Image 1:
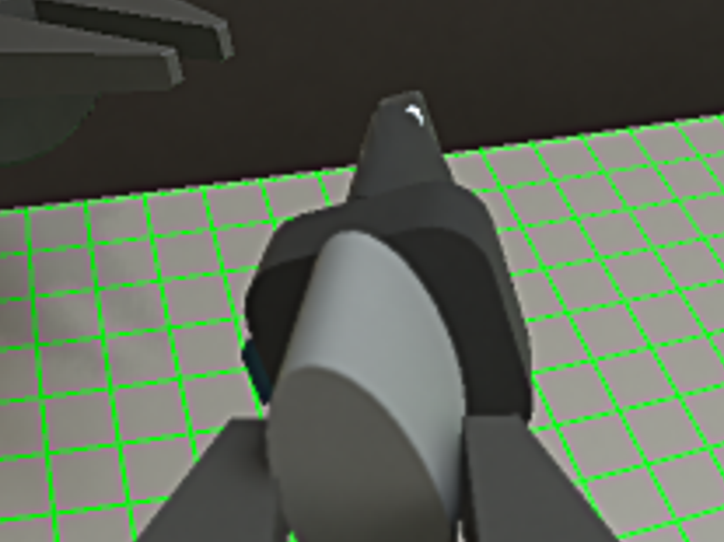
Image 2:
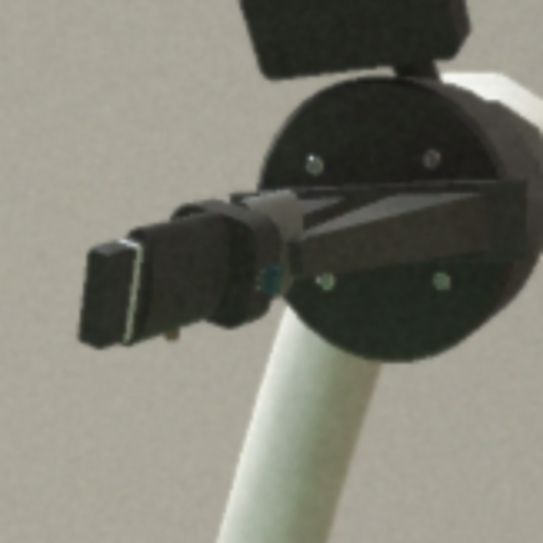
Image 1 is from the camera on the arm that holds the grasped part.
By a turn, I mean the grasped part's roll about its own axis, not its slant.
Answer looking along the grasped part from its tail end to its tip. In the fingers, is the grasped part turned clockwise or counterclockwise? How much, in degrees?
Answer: counterclockwise, 18 deg
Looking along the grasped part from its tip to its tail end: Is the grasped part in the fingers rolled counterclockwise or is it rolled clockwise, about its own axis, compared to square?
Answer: clockwise
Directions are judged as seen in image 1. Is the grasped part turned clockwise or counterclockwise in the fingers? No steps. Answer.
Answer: counterclockwise
